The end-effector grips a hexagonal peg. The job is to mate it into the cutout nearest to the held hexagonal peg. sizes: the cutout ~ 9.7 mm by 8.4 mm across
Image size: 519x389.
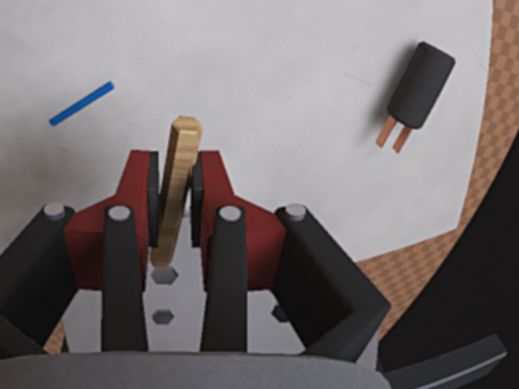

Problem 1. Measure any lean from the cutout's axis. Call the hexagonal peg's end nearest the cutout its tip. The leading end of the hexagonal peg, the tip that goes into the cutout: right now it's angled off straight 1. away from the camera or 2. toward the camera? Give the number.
1
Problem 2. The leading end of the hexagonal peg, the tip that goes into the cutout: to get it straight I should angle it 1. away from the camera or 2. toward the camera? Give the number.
2
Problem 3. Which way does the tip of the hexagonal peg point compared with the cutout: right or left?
Left
